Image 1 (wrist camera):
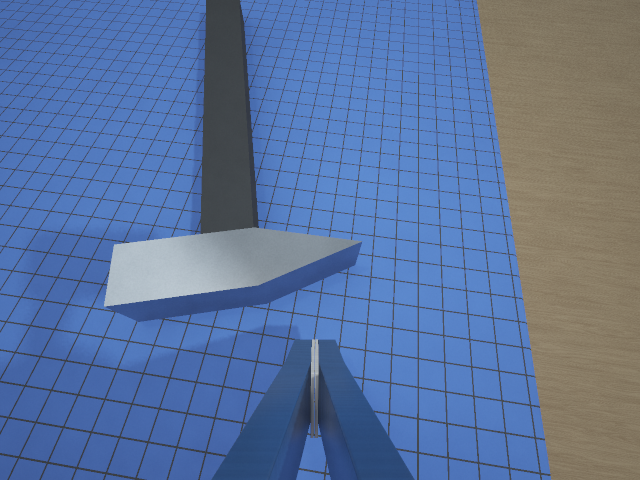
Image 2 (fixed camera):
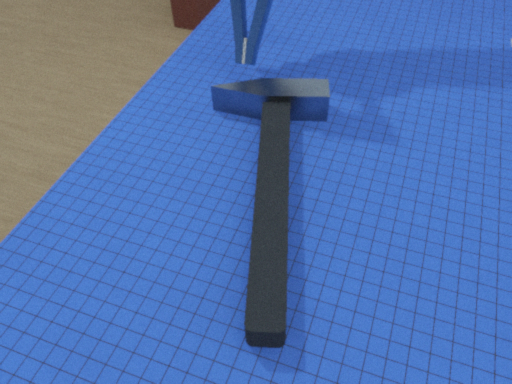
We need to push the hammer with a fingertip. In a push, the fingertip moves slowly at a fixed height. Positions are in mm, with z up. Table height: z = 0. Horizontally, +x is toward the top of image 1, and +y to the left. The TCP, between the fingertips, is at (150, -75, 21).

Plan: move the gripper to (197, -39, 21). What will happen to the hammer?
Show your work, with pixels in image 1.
The push goes from (314, 366) to (239, 258).
In image 1, it goes mostly up.
The center of mass is at (224, 244). Projected to the push's height, it's at (220, 237).
The push's line passes through the center of mass.
Pushing up, through the center of mass, slides it with almost no turn.
Answer: It slides along with almost no turn.
